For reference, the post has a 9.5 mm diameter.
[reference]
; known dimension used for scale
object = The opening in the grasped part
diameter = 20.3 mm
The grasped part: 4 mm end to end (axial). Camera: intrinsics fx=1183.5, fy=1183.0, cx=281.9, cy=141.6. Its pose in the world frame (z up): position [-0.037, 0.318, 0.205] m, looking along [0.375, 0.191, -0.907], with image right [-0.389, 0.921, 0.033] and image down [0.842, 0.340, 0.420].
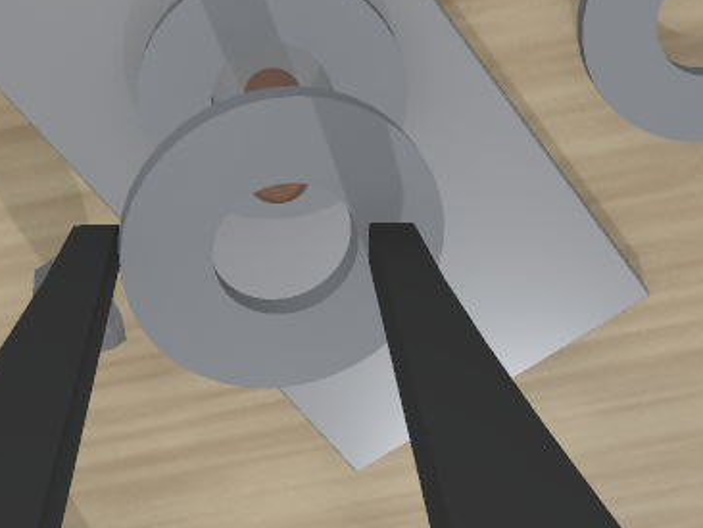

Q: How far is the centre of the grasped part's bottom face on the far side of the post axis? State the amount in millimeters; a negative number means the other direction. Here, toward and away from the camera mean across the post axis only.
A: 5.0
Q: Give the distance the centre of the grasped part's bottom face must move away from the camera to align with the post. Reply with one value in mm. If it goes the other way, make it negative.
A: -5.0
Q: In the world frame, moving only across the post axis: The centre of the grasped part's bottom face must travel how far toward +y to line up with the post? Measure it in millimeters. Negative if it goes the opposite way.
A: -2.0
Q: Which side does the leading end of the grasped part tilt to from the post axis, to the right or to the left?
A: Left
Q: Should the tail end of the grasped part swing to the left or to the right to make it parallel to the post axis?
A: Left
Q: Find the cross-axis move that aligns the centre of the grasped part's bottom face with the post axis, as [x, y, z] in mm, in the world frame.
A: [-4.5, -2.0, 0.0]
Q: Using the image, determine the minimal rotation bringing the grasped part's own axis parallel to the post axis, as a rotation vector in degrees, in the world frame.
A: [8, 5, 0]
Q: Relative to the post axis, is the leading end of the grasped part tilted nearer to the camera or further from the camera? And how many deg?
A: 0°
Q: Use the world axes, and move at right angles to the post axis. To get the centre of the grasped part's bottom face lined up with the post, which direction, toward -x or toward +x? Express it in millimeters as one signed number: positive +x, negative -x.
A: -4.5
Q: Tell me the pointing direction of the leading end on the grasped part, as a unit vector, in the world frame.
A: [0.08, -0.15, -0.99]
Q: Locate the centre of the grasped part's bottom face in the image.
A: [280, 236]
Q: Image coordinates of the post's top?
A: [278, 179]
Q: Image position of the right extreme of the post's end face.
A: [300, 178]
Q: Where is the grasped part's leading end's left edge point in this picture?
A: [119, 260]
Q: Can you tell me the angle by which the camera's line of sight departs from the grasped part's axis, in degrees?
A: 30
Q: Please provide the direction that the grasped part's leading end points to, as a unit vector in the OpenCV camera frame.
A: [-0.20, -0.40, 0.90]
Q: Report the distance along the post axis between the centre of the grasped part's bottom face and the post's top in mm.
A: 7.7 mm
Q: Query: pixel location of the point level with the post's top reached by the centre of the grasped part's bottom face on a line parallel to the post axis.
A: [278, 210]
